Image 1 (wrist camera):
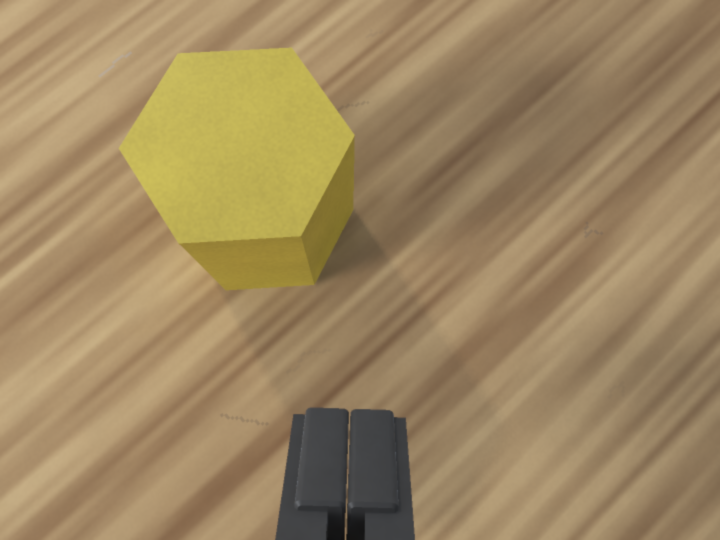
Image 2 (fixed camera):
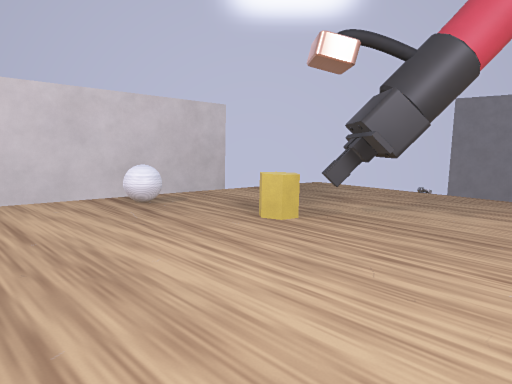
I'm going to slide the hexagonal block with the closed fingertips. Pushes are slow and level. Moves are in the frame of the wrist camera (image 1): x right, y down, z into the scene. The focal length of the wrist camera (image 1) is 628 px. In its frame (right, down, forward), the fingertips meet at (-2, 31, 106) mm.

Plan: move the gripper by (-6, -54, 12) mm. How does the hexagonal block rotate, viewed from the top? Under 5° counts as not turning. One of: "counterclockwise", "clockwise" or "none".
counterclockwise
